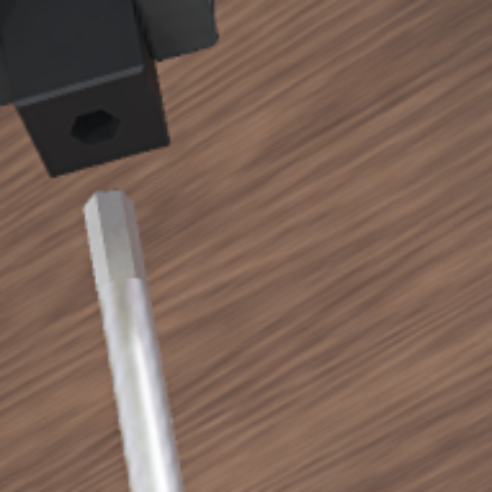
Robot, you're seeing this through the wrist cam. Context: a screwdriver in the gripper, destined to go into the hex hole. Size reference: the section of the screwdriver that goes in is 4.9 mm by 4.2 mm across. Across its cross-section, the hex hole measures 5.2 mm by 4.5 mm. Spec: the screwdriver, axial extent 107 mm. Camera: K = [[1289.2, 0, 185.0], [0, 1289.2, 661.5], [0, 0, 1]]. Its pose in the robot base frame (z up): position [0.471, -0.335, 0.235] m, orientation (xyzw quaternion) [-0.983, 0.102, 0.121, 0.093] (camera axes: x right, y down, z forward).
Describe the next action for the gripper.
Roll the screwdriver 13° counterclockwise, as seen from its back end. Then push it straight in.
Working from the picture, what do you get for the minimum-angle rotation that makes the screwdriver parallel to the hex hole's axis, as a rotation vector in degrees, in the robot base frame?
[0, 0, 0]
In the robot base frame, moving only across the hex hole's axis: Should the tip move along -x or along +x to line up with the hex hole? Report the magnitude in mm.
0.0 mm
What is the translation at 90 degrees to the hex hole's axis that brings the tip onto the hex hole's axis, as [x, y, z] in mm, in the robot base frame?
[0.0, 0.0, 0.0]
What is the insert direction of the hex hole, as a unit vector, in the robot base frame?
[0.00, 1.00, -0.05]
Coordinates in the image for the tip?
[107, 202]
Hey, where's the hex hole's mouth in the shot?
[95, 127]
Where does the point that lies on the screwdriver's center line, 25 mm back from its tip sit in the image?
[147, 434]
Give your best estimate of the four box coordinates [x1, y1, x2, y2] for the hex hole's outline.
[70, 110, 119, 144]
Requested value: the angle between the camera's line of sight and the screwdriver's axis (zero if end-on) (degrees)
55°
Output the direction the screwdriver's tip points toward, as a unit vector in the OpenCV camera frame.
[-0.16, -0.95, 0.27]
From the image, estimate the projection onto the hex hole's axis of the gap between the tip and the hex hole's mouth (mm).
8.6 mm
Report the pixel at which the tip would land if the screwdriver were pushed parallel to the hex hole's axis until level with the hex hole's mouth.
[95, 127]
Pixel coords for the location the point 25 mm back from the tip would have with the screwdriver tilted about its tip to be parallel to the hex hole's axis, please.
[148, 435]
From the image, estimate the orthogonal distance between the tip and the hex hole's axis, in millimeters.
0.0 mm
